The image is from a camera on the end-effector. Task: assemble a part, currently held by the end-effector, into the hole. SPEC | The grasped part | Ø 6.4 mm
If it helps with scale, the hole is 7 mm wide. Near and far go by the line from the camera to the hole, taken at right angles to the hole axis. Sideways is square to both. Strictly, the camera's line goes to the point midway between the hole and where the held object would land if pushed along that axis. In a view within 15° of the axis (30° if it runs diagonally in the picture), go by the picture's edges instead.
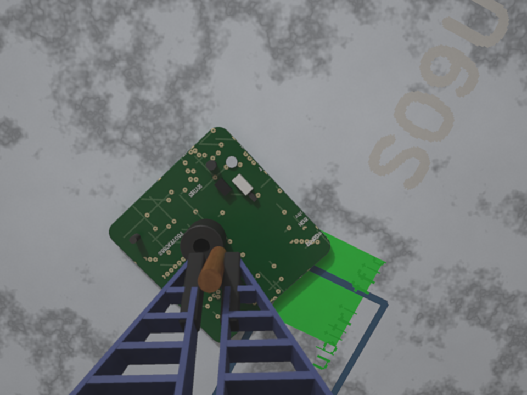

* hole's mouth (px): (201, 246)
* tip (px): (218, 254)
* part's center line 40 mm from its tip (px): (211, 275)
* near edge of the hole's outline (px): (204, 239)
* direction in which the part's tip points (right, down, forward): [-0.07, 0.01, 1.00]
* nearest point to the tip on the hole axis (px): (198, 251)
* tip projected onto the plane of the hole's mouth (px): (220, 248)
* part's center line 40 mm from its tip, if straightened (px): (202, 295)
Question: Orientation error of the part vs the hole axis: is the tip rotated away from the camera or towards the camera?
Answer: away
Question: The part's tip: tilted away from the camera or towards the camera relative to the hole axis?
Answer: away
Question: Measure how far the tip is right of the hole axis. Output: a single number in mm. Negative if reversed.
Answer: 8
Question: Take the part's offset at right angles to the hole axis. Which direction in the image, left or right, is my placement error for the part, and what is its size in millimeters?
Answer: Right, 8 mm
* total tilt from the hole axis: 9°
